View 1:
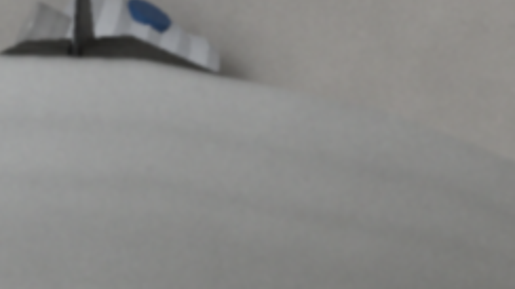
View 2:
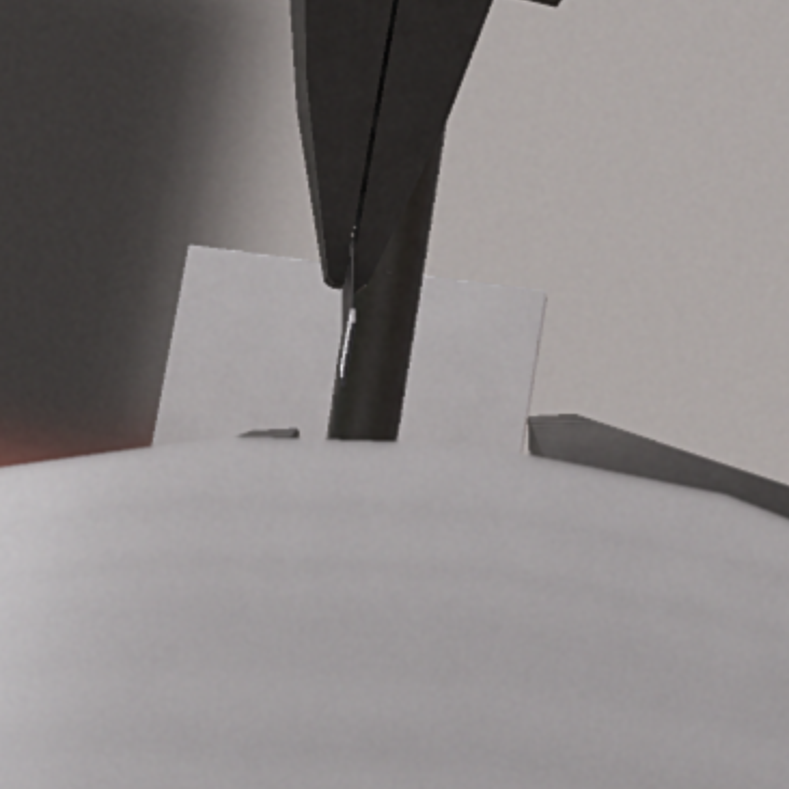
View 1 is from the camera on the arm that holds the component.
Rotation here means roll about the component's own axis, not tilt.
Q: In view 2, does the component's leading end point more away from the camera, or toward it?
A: Toward

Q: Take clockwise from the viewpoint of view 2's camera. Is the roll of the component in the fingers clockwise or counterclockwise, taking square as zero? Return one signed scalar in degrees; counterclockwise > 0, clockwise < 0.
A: 5.5

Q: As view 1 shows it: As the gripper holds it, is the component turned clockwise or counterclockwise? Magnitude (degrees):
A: 5.5° clockwise

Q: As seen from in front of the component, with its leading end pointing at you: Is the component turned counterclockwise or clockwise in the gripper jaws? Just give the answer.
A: Counterclockwise
